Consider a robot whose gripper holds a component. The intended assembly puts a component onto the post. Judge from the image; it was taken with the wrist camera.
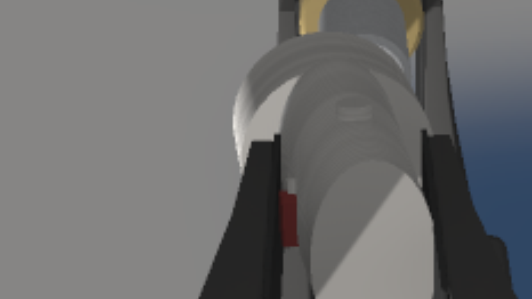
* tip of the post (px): [364, 80]
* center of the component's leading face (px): [324, 117]
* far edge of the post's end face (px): [365, 117]
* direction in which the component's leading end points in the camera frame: [-0.11, -0.29, 0.95]
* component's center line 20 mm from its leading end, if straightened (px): [323, 199]
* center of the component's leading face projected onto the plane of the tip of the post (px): [324, 82]
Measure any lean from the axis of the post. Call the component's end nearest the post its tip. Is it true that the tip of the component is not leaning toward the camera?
Yes
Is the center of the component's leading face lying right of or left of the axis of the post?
left
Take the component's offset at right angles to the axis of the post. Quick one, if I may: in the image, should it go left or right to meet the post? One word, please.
right
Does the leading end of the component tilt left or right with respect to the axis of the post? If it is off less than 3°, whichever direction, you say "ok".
left
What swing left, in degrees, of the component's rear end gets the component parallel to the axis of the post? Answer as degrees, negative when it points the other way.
+7
